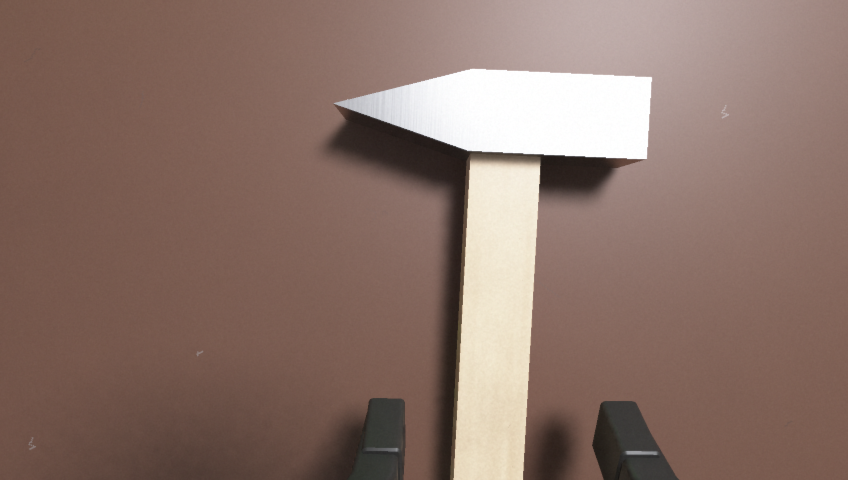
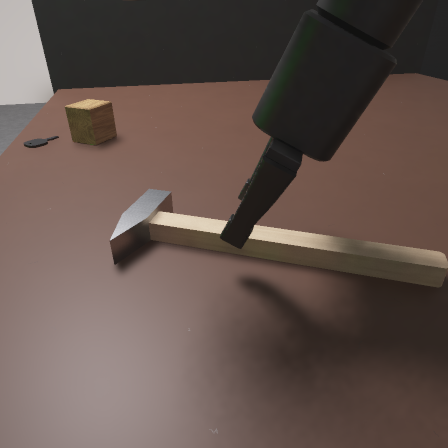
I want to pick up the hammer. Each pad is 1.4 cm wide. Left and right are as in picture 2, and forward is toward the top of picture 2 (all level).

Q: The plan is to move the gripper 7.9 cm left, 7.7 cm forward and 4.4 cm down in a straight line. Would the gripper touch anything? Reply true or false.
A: true
